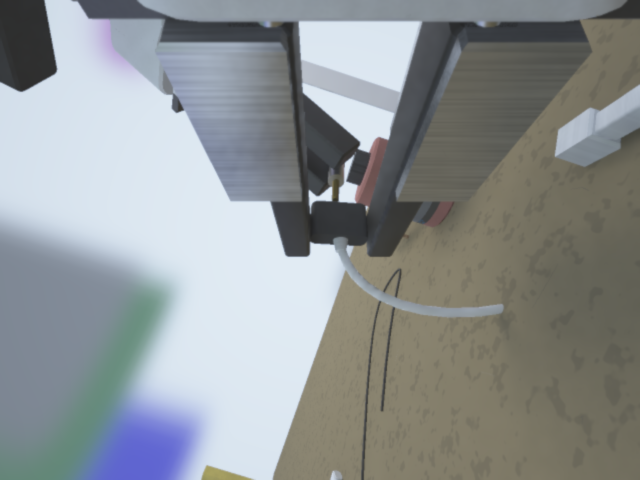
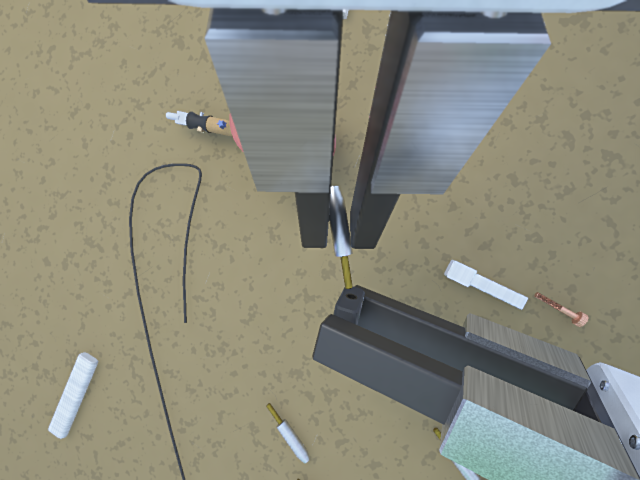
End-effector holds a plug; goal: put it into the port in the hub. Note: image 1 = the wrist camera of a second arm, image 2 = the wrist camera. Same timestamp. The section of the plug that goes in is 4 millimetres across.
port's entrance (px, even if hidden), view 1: [339, 206]
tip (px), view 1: [335, 200]
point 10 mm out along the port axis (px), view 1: [338, 190]
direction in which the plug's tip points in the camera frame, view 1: [-0.06, 0.67, -0.74]
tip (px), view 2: [349, 288]
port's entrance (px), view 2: [351, 296]
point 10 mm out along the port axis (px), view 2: [355, 279]
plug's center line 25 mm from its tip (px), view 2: [341, 241]
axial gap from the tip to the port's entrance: 5 mm
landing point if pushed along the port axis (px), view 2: [347, 296]
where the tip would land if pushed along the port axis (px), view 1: [335, 208]

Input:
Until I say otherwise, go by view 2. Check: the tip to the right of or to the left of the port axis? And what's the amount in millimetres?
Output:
left, 2 mm

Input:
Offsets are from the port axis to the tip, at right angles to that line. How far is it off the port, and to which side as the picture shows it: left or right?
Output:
2 mm to the left

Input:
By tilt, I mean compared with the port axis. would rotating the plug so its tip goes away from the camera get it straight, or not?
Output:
yes

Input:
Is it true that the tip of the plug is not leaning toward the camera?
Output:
No
